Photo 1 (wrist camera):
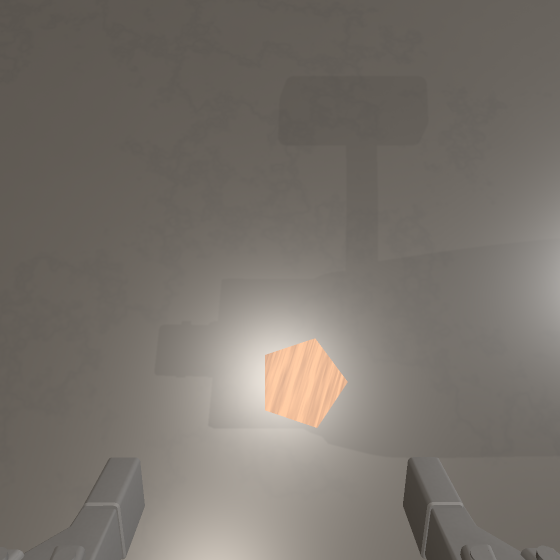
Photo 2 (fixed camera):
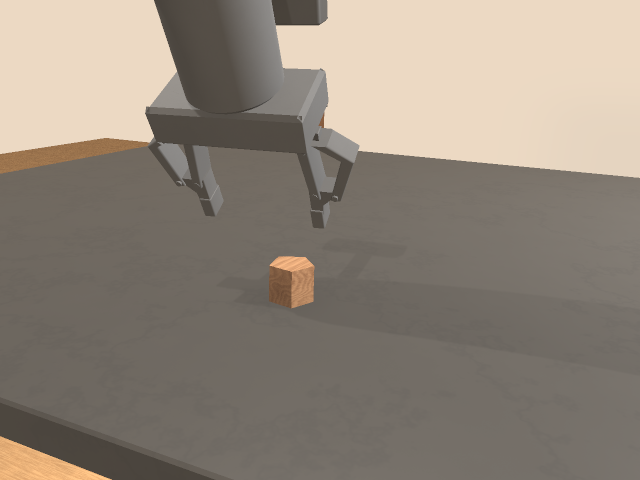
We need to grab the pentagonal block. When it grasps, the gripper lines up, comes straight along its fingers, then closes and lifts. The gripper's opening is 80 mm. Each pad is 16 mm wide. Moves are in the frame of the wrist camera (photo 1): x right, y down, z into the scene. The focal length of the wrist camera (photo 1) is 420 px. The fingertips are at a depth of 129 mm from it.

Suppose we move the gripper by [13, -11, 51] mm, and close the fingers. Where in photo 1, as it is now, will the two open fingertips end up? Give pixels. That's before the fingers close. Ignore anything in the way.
[212, 399] and [399, 399]

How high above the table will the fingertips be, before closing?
37 mm

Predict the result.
It slips out as the fingers close.

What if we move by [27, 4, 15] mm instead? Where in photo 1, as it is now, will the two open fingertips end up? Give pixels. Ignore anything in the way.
[236, 472] and [470, 472]

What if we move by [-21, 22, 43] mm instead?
[125, 486] and [321, 486]
